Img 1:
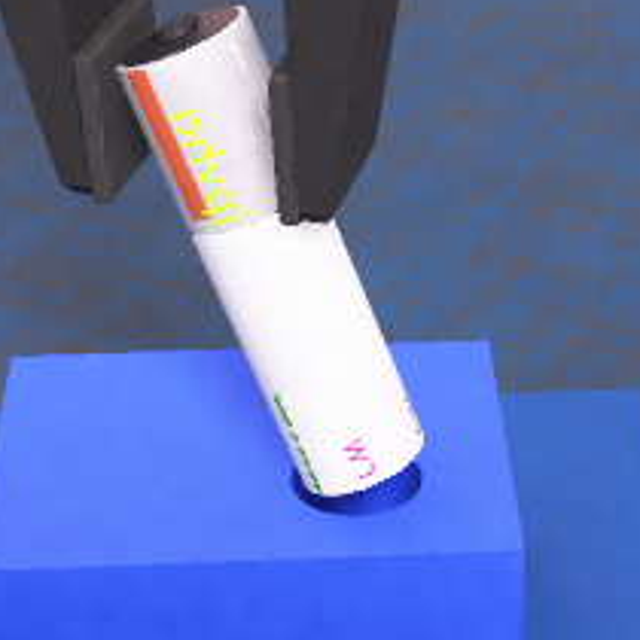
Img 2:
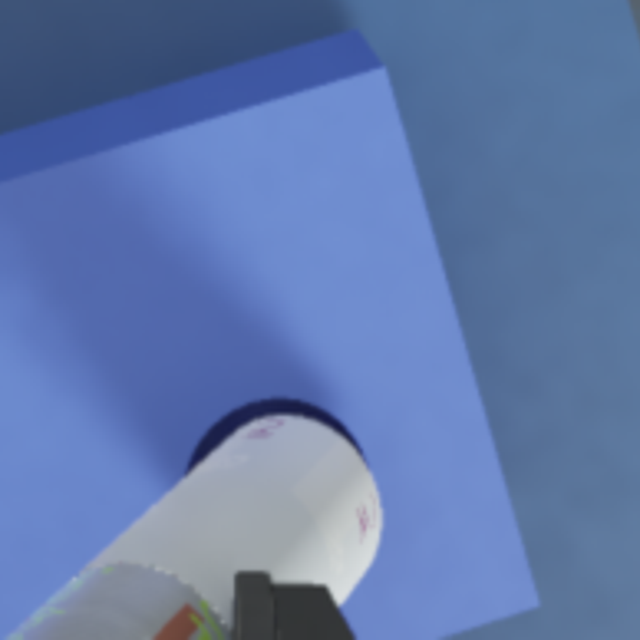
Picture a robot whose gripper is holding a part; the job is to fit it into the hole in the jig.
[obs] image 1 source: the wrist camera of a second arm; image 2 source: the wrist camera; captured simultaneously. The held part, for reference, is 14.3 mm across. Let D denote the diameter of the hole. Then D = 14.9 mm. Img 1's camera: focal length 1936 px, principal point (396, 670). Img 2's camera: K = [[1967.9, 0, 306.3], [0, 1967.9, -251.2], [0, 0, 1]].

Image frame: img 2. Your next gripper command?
Tilt the part's rear end 21° to the right and 5° further from the camera, pivoting on its tip. Shift the part 1.1 mm to the left. Then push it straight in.
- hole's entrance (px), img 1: (356, 478)
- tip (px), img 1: (365, 462)
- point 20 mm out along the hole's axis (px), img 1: (352, 320)
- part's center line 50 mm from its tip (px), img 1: (178, 35)
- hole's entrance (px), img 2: (277, 492)
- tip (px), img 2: (293, 507)
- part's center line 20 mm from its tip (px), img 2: (203, 606)
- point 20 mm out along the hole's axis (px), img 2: (293, 600)
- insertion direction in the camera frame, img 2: [-0.07, 0.01, 1.00]
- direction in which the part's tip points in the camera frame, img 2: [0.30, 0.03, 0.95]
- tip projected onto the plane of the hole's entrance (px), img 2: (291, 495)
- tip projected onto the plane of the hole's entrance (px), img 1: (365, 480)
